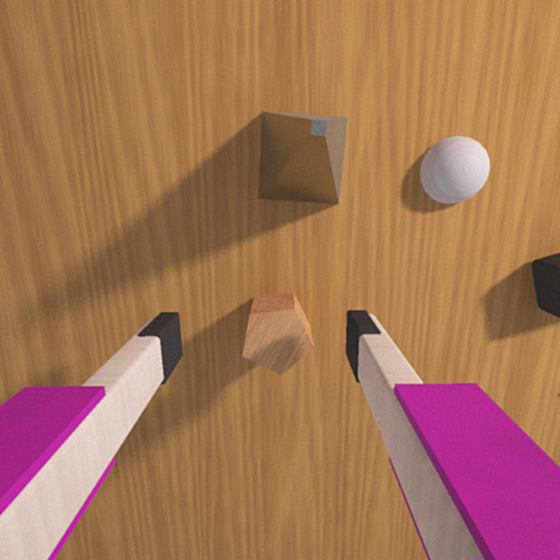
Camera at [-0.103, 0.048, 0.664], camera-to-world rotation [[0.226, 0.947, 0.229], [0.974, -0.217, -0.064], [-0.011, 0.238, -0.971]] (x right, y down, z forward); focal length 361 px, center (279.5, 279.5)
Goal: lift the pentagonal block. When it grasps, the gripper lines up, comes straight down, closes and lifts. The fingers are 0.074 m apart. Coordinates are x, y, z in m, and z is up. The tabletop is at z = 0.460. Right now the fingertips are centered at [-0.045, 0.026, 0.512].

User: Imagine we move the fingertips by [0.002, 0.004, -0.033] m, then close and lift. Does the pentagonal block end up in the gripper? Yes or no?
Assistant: Yes

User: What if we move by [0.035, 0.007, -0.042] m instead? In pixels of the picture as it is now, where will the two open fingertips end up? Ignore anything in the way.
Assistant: [230, 358] and [356, 357]

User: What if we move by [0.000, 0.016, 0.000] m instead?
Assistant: [214, 327] and [380, 325]

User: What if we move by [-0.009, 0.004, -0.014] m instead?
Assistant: [192, 304] and [346, 303]

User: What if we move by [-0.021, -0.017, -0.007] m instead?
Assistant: [138, 294] and [299, 292]

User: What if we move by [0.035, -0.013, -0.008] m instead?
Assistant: [180, 398] and [329, 396]
